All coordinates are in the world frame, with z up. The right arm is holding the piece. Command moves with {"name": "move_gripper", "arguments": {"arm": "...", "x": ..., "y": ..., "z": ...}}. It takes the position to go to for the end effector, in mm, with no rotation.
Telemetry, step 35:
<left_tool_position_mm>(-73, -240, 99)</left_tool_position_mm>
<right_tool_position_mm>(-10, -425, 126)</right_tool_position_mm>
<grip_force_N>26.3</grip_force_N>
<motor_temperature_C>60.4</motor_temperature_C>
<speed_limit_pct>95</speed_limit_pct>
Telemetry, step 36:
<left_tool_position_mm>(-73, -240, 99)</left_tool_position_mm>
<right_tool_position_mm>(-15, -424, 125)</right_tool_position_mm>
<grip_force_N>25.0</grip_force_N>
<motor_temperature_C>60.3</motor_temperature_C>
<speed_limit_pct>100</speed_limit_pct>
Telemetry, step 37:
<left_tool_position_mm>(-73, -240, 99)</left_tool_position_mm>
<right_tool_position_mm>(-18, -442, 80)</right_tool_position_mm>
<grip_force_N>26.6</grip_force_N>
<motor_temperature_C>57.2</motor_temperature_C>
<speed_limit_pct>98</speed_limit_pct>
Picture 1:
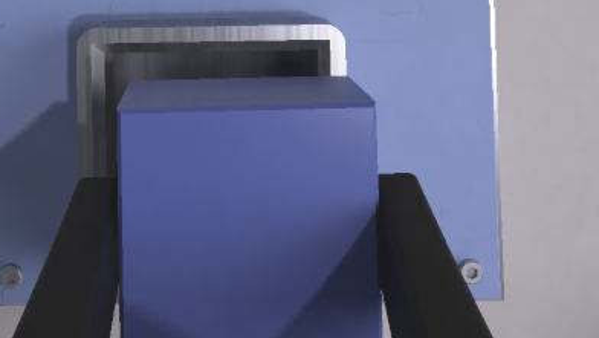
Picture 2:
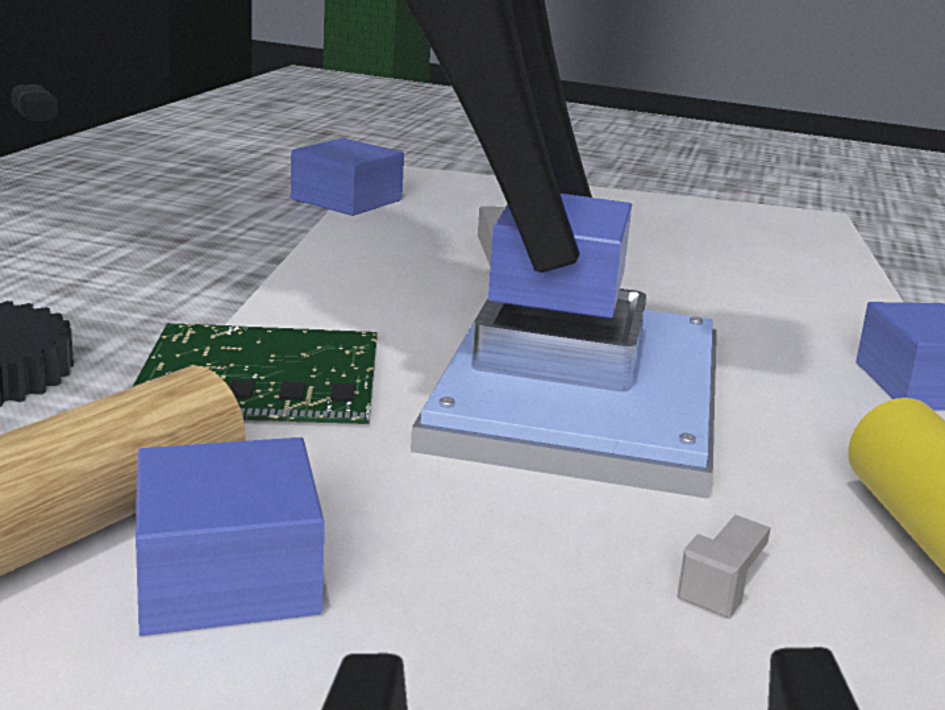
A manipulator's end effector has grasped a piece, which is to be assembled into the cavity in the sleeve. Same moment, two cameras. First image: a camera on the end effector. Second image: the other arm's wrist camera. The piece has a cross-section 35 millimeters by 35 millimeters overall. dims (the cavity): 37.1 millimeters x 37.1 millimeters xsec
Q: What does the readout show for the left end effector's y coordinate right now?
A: -240
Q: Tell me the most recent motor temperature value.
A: 57.2 C
